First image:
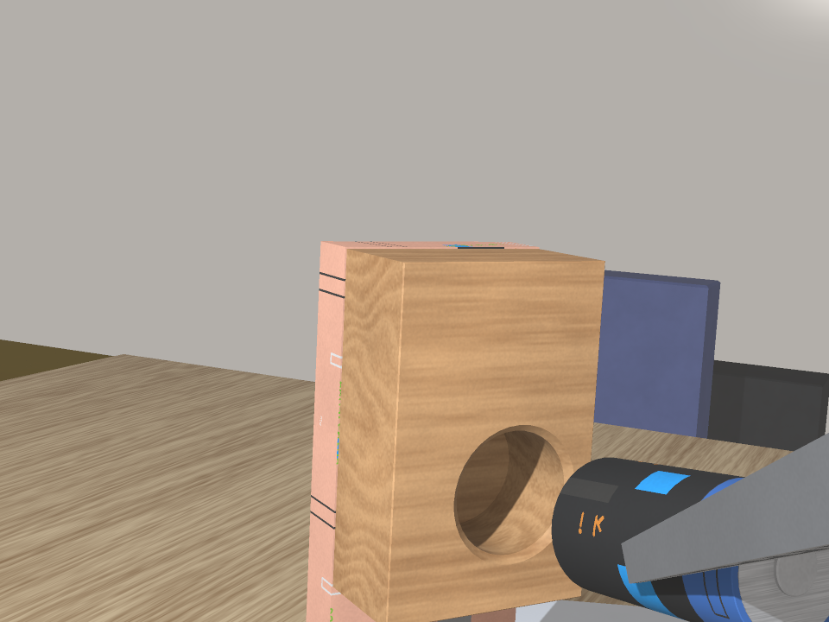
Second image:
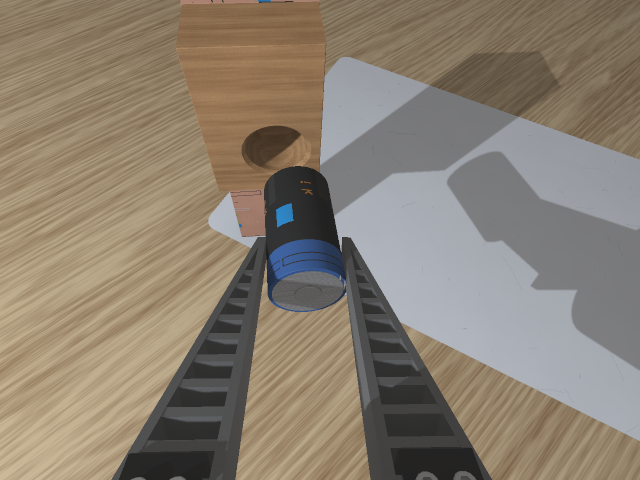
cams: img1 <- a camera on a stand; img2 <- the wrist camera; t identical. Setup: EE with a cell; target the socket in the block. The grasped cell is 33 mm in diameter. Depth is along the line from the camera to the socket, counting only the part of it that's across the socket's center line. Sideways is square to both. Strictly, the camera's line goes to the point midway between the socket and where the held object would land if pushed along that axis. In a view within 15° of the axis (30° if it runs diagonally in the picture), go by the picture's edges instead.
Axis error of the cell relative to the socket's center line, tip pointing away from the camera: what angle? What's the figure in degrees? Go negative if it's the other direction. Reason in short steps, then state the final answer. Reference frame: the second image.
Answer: If it were straight, the cell would be seen about 52° from end-on
It's seen about 43° from end-on
Its rear end leans 52 - 43 = 9° nearer to the camera, so its tip points further from the camera
So: 9
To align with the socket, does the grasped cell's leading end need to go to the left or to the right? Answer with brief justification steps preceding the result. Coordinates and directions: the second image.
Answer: Tip at (296, 191), socket at (276, 152)
Gap along the axis ≈ 26.9 mm
Pushed straight in, it lands at (292, 151)
Its miss has a component of 15.9 px to the right
Scale that way ≈ 1.84 px/mm
Offset = 15.9 / 1.84 = 8.6 mm
So: Left
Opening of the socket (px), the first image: (515, 495)
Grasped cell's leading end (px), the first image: (605, 524)
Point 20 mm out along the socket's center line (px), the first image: (560, 517)
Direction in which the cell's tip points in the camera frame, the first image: [-0.49, 0.01, 0.87]
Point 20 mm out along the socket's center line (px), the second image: (278, 180)
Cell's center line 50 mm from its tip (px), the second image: (305, 270)
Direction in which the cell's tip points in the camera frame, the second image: [-0.12, -0.77, 0.63]
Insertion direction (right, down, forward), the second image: [-0.11, -0.86, 0.50]
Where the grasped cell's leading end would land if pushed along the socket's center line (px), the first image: (542, 493)
